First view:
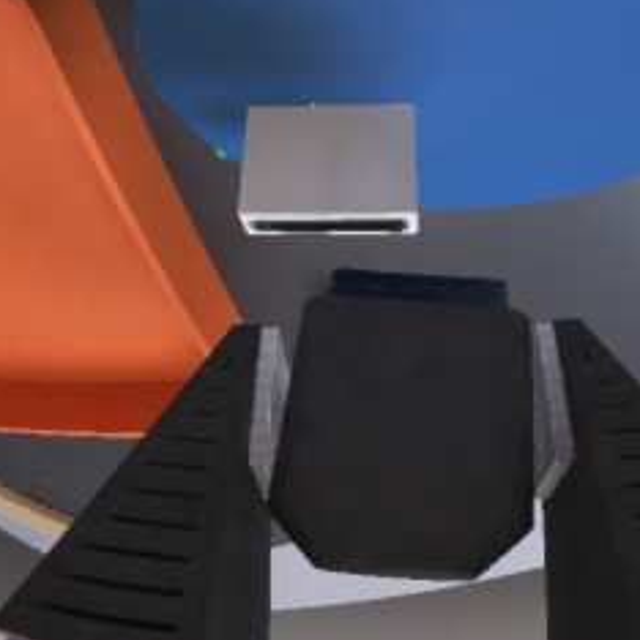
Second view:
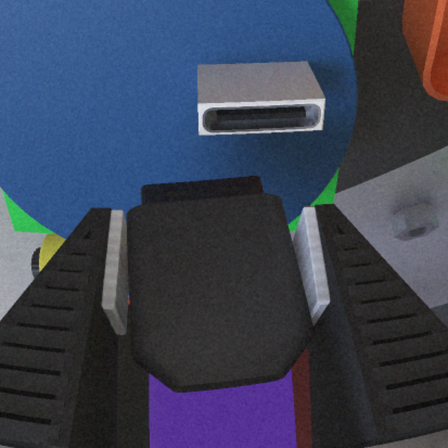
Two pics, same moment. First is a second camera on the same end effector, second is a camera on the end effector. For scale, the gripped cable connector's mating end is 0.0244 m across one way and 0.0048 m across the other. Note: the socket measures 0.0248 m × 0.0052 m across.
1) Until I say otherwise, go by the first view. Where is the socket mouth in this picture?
x=329, y=225
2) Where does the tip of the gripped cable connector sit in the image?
x=419, y=282
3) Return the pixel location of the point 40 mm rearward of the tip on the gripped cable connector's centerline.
x=395, y=566
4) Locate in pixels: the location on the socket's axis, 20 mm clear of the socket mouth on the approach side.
x=326, y=349
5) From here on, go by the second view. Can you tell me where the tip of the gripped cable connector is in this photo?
x=200, y=186
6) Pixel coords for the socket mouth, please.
x=262, y=118
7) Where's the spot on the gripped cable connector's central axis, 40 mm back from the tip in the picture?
x=229, y=379
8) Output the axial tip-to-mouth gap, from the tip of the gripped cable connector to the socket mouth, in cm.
1.22 cm
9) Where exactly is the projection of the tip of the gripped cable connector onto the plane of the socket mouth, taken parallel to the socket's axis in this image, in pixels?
x=200, y=152
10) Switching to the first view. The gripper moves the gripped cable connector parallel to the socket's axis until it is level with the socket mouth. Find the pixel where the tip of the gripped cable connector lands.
x=417, y=203
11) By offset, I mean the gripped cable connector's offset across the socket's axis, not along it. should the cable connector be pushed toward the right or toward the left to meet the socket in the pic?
toward the left
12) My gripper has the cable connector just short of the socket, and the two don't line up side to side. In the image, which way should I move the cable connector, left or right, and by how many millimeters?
Left, 13.3 mm
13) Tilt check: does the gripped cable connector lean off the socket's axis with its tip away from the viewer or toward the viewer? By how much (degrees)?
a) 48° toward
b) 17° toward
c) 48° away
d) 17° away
d
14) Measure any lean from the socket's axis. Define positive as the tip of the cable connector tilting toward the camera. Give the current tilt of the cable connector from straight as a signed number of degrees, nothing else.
-17
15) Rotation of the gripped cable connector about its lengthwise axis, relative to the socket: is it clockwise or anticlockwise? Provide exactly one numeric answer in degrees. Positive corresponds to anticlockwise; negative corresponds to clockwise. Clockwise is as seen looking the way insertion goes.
-1
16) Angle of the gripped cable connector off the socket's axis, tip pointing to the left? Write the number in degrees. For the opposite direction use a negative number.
-6
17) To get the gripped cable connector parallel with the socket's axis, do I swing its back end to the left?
no
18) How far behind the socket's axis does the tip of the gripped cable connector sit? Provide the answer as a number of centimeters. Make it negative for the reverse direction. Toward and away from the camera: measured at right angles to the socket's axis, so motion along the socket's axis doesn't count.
-0.88
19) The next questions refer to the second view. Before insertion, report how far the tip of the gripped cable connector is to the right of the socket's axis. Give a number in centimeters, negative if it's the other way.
-1.45
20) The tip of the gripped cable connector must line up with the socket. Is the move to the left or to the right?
right
